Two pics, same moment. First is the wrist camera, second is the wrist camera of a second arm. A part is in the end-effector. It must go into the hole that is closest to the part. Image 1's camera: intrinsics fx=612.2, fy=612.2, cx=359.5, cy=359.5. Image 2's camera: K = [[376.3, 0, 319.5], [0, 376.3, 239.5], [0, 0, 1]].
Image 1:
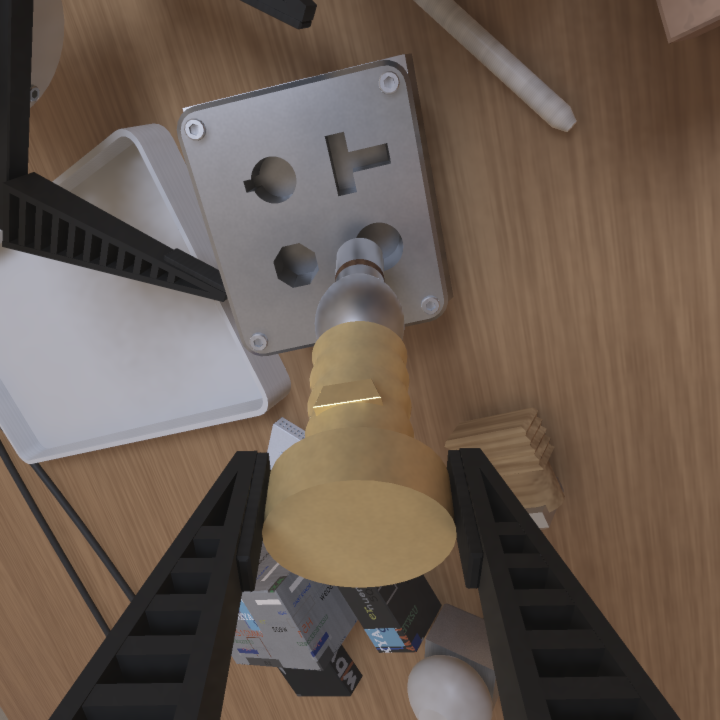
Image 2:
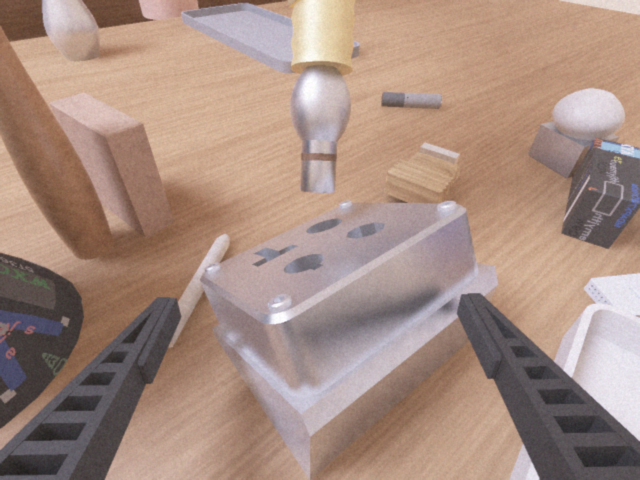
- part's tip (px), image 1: [359, 257]
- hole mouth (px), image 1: [378, 247]
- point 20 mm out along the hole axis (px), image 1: [381, 263]
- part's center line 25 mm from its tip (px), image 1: [359, 317]
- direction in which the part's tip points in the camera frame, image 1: [0.00, -0.67, 0.74]
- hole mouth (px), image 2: [323, 225]
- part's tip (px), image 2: [317, 191]
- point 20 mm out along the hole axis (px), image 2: [306, 172]
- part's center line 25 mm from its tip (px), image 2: [320, 114]
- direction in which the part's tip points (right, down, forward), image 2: [-0.03, 0.98, 0.19]
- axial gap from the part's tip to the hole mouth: 13.4 mm
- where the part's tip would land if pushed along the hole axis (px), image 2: [329, 228]
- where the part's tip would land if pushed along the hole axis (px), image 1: [359, 247]
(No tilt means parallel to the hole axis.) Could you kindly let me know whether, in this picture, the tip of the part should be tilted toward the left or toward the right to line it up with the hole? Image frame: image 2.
The tip should be tilted toward the right.
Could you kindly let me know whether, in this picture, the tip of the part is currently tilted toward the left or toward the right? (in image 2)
The tip is tilted toward the left.
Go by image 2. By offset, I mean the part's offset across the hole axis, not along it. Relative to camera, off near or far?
Near
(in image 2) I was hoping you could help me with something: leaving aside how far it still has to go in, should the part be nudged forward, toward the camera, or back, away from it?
back
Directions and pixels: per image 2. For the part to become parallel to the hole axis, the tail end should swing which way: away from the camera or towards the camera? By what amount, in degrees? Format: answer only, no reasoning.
6 deg towards
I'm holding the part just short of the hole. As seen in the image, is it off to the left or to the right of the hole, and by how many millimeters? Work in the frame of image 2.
To the right, 1.6 mm
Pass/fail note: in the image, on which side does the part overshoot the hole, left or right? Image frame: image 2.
Right
